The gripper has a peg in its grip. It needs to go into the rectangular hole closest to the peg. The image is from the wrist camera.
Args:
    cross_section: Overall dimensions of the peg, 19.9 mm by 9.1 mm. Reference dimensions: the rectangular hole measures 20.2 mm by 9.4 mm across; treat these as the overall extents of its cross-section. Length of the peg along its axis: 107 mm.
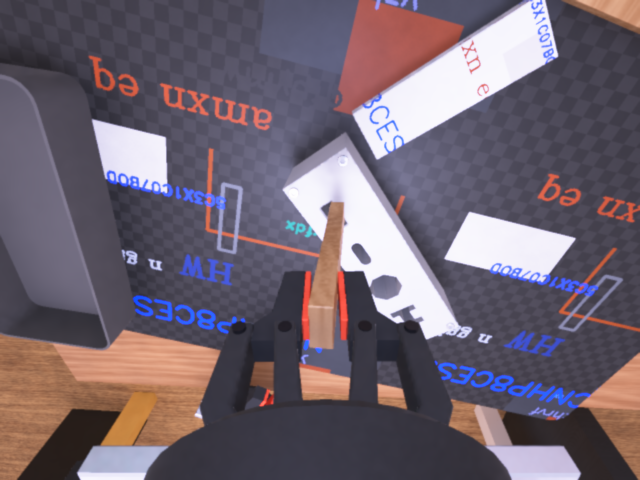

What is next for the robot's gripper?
Tilt the peg's rear end 2° right and 3° away from the camera, pivoting on its tip. Twist it 34° counterclockwise, as seen from its rear end. Move the peg 2.3 mm left and 2.0 mm away from the camera. Then push it straight in.
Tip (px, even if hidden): (337, 215)
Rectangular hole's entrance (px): (334, 216)
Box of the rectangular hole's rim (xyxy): [320, 201, 347, 230]
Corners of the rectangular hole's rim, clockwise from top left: (320, 208), (331, 201), (347, 224), (336, 230)
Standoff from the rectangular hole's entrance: 2.5 mm
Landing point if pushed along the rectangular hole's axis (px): (337, 214)
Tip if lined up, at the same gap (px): (334, 218)
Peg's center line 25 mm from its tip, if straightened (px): (336, 234)
